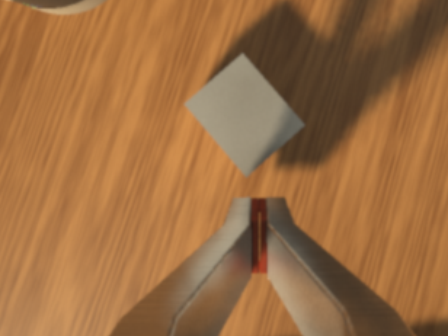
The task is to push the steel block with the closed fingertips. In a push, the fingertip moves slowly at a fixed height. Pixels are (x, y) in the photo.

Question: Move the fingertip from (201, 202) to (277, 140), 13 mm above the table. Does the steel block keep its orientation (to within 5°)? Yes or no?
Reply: No

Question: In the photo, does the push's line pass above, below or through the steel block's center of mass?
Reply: Below it

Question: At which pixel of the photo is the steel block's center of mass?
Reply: (245, 112)

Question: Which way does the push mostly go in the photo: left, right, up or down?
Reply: right
